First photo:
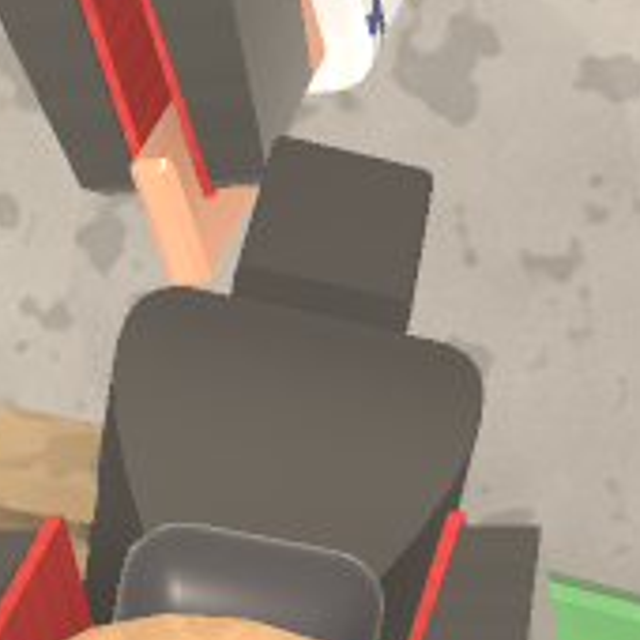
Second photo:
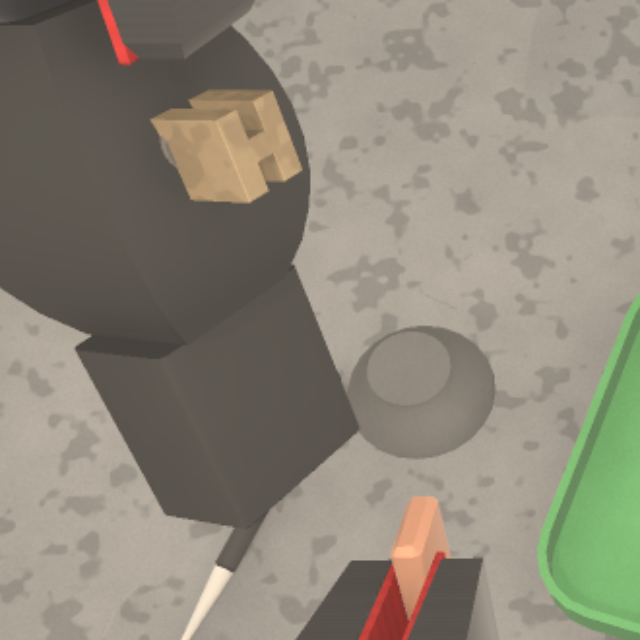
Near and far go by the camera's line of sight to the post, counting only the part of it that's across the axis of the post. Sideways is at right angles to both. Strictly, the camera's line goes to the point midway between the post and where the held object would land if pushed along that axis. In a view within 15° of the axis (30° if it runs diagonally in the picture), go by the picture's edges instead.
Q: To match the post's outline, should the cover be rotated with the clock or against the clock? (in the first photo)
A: against
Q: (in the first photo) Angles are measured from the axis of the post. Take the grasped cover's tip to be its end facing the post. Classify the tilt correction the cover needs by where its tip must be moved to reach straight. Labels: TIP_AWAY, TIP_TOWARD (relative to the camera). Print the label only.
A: TIP_TOWARD
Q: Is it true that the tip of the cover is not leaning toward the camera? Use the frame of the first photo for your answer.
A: Yes
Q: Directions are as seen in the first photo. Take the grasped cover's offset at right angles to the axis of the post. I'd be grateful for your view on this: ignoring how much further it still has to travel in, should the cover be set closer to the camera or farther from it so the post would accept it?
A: farther
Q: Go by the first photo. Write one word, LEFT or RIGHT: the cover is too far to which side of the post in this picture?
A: RIGHT
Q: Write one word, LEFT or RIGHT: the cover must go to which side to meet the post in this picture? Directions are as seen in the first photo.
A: LEFT
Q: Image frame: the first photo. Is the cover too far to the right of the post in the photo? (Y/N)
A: Y
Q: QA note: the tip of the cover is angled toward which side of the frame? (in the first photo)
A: Left
